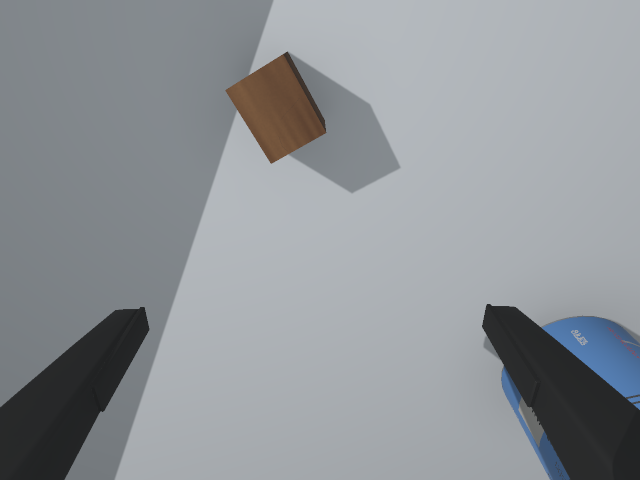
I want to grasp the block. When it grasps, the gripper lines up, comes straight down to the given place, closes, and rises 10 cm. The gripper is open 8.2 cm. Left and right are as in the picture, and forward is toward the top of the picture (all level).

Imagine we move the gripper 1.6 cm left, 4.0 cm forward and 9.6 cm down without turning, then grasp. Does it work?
Yes.
